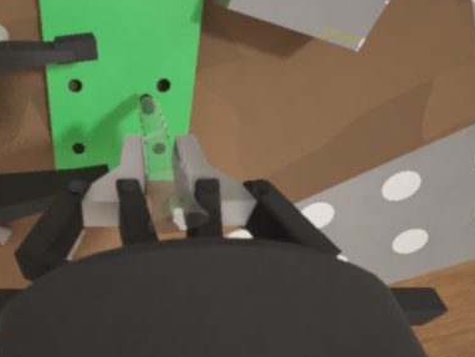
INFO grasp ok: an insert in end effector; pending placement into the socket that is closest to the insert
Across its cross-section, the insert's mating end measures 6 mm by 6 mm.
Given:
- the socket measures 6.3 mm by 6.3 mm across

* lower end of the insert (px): [146, 99]
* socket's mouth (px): [163, 85]
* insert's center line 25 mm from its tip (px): [151, 120]
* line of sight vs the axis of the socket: 19.7°
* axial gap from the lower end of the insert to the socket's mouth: 9.7 mm
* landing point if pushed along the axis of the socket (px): [144, 92]
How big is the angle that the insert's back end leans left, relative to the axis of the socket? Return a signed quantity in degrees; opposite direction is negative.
-1.0
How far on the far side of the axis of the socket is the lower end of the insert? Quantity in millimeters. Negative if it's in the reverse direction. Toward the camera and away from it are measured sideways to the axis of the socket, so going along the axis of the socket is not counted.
0.3
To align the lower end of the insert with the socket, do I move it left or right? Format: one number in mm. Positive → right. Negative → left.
9.7
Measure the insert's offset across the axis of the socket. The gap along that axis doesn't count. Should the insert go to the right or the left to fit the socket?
It should go to the right.
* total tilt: 1.0°
